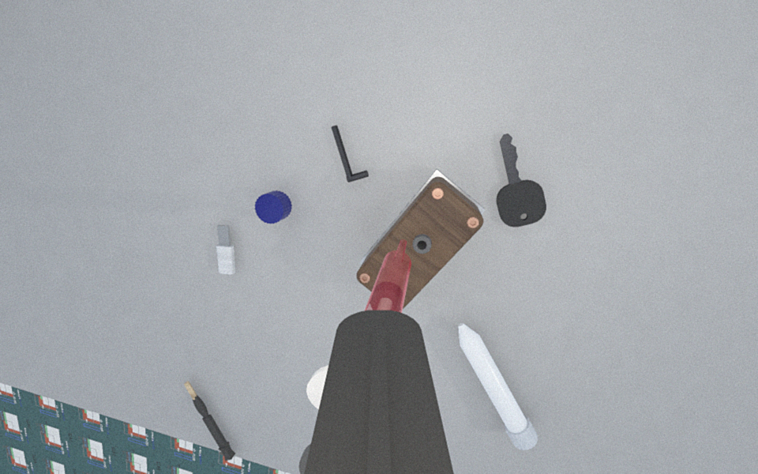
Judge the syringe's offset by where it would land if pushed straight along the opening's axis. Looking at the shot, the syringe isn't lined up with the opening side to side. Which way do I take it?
Right
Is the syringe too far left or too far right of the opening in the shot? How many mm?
Left, 9.5 mm
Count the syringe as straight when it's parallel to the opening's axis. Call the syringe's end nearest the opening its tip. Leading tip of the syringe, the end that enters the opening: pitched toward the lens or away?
Toward the lens
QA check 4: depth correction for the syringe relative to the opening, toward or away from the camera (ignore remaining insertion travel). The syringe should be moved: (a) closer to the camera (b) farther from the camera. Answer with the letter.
b
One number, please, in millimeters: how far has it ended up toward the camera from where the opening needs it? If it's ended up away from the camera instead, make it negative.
+2.2 mm
